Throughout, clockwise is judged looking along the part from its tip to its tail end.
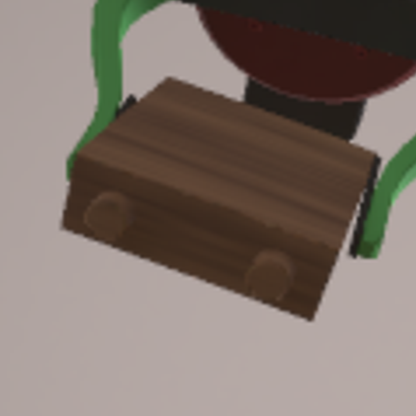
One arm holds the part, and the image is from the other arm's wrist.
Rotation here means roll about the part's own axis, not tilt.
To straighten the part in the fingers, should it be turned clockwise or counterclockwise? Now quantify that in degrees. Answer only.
counterclockwise, 6°
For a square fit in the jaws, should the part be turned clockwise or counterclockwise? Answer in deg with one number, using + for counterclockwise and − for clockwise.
+6
